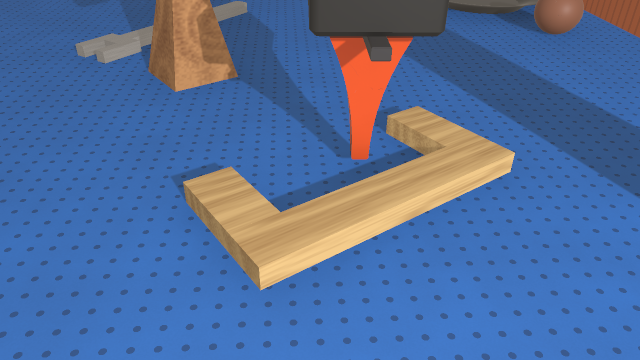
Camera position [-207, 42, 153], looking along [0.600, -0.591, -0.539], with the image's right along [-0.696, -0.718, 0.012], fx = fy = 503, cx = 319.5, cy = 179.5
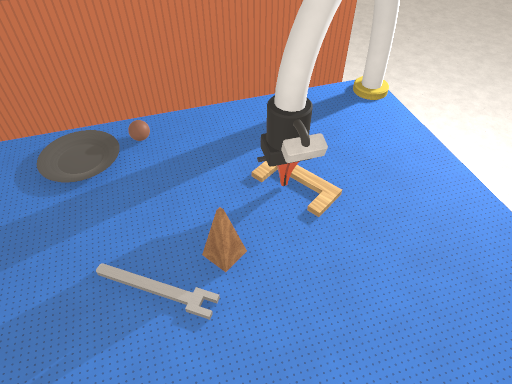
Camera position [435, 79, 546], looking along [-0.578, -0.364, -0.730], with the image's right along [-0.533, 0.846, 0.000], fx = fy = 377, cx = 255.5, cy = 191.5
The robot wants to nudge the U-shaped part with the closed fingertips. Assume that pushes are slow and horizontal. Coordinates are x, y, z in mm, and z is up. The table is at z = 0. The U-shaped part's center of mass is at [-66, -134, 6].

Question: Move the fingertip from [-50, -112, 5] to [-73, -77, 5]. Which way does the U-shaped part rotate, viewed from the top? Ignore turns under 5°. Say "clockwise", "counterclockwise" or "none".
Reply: counterclockwise
